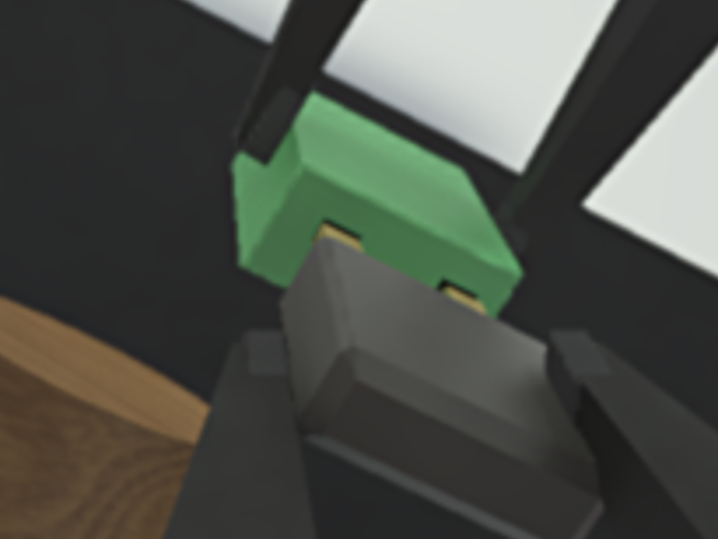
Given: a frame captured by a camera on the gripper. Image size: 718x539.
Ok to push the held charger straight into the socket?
Not yet. Move the held charger 3.1 mm away from the camera. Then push it straight in.
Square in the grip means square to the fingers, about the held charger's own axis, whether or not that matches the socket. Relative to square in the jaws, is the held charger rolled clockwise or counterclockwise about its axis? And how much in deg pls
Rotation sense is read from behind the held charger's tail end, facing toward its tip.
Clockwise, 27.7 degrees
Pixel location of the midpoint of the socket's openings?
(395, 269)
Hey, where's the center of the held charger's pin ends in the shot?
(395, 272)
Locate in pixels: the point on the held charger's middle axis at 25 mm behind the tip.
(419, 340)
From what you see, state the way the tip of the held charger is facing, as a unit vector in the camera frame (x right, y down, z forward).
[-0.03, -0.28, 0.96]
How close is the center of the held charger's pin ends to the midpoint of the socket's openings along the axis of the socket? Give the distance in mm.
8.7 mm
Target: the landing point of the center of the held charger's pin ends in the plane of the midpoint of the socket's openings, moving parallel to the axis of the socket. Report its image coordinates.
(388, 252)
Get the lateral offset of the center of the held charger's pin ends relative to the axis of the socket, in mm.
3.1 mm
